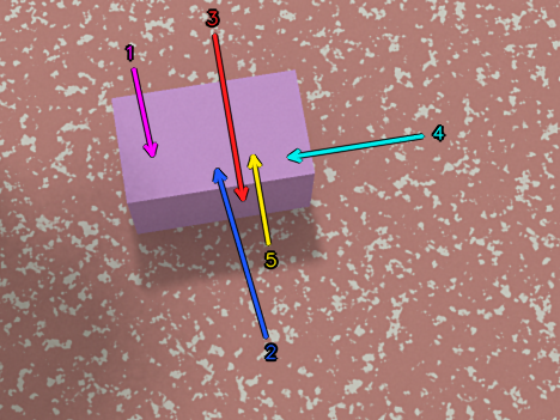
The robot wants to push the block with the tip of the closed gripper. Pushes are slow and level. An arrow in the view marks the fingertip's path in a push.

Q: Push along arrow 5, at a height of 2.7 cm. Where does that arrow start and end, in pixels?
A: From (268, 243) to (253, 156)

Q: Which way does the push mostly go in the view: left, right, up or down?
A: up

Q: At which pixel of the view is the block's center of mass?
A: (214, 154)

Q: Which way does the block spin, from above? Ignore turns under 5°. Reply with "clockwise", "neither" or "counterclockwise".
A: counterclockwise
